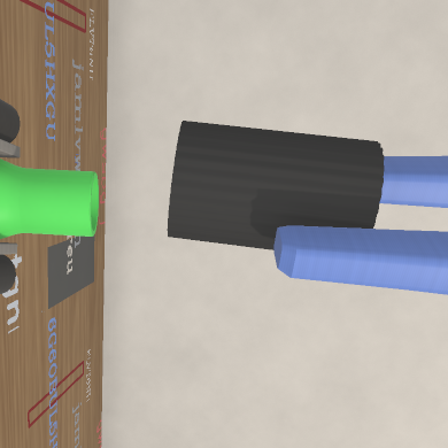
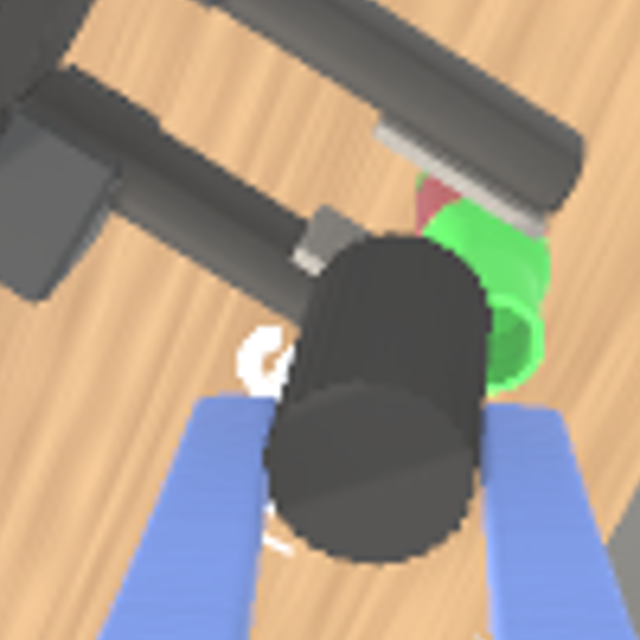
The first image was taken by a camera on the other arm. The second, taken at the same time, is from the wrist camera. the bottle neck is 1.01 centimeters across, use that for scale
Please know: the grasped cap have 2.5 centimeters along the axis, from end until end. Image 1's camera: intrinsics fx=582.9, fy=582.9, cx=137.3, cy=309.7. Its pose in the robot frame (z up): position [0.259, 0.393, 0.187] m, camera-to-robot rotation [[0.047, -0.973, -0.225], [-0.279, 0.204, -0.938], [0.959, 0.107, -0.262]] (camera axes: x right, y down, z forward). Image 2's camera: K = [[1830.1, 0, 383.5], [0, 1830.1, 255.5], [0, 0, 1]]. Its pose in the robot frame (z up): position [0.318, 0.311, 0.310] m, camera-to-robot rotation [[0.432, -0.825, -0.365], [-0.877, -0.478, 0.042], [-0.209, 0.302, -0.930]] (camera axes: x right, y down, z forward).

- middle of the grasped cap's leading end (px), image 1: (175, 179)
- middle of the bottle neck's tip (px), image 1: (94, 204)
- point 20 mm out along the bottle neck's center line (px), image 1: (222, 211)
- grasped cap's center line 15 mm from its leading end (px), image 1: (287, 193)
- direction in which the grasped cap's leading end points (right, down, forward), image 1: [-0.99, -0.14, 0.10]
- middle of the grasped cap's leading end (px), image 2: (399, 315)
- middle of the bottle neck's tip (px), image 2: (490, 345)
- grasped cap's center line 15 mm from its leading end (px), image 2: (382, 405)
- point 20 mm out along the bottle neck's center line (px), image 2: (499, 453)
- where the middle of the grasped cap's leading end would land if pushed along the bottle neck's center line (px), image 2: (400, 256)
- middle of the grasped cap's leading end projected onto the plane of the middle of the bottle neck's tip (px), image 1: (84, 175)

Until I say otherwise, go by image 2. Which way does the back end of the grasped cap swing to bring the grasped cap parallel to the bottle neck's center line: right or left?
right

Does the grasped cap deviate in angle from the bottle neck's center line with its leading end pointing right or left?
right

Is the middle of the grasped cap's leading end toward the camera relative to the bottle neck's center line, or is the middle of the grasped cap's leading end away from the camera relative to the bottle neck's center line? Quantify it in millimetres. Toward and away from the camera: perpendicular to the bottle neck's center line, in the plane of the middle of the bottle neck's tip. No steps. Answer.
9.2 mm toward

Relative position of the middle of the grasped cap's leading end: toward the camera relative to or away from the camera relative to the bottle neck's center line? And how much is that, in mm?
9.2 mm toward

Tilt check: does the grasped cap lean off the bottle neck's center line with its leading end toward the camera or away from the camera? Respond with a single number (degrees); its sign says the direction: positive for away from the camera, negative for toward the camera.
-2

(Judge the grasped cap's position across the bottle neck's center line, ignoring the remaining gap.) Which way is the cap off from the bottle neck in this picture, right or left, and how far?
Left, 7.8 mm

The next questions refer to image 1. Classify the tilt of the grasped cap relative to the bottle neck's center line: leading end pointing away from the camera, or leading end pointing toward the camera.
away

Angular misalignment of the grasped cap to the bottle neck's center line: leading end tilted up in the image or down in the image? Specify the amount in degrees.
4° up

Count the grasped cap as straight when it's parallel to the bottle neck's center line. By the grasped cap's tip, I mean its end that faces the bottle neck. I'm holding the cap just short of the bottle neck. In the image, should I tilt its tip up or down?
Down
